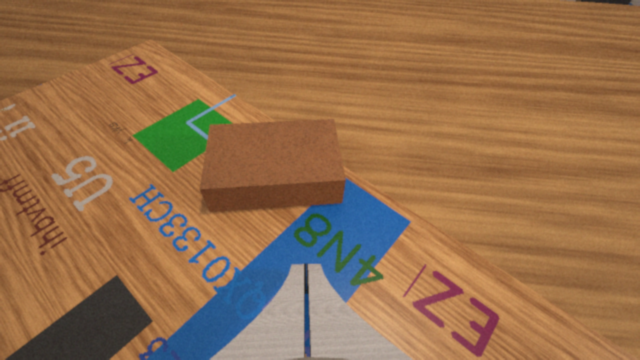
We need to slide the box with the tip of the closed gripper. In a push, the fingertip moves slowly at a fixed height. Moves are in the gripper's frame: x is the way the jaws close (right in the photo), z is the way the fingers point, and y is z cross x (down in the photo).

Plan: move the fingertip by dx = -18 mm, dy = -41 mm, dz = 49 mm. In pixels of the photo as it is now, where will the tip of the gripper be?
(274, 165)

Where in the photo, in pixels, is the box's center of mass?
(275, 163)

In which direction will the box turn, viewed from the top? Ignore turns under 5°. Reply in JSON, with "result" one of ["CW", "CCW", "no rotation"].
{"result": "no rotation"}

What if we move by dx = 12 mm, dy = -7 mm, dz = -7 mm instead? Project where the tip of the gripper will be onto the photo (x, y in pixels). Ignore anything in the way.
(332, 260)
